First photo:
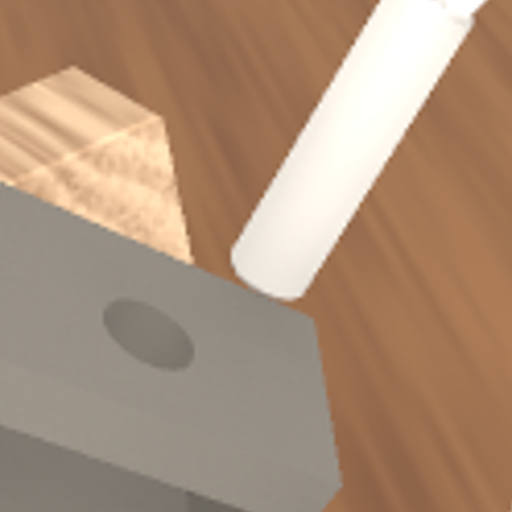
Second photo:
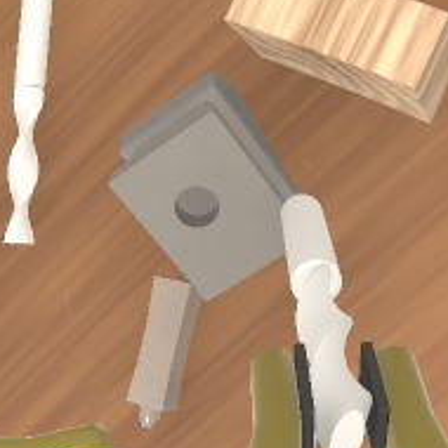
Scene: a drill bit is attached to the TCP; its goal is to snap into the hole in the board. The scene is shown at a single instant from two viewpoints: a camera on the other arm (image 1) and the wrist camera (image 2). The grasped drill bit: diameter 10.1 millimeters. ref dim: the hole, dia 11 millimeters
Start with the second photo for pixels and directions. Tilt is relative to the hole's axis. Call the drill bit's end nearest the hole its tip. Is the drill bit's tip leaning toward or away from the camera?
It's leaning away from the camera.
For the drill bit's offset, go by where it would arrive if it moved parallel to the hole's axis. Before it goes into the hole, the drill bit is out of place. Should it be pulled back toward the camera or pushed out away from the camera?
Pulled back
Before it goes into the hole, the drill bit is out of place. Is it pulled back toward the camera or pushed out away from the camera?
Pushed out
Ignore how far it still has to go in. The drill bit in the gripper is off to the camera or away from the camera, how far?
Away from the camera, 3 mm.
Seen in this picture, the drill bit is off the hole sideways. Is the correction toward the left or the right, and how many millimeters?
Toward the left, 25 mm
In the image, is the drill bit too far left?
No
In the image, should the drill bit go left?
Yes
